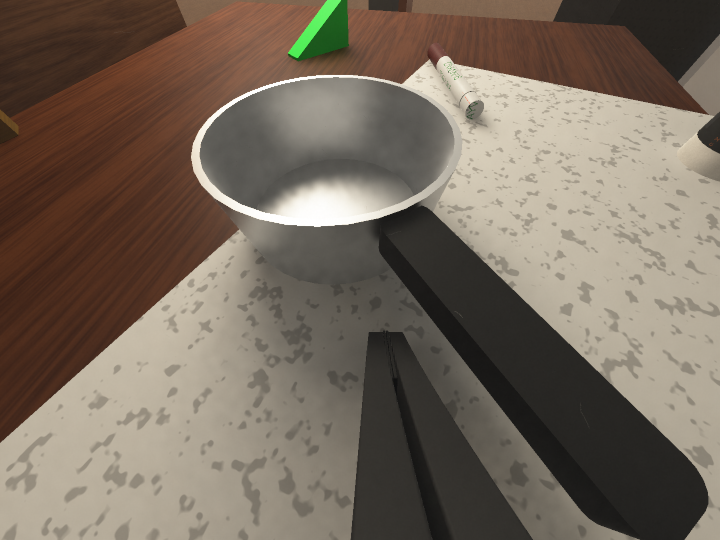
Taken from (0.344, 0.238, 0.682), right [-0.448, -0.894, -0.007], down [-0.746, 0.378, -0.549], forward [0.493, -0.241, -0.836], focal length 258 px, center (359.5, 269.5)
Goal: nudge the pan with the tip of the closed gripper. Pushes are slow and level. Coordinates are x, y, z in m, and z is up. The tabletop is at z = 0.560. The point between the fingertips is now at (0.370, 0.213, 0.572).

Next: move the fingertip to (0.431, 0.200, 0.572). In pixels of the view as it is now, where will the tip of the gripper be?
(350, 235)

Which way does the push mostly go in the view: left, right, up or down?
up

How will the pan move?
It slides along with almost no turn.
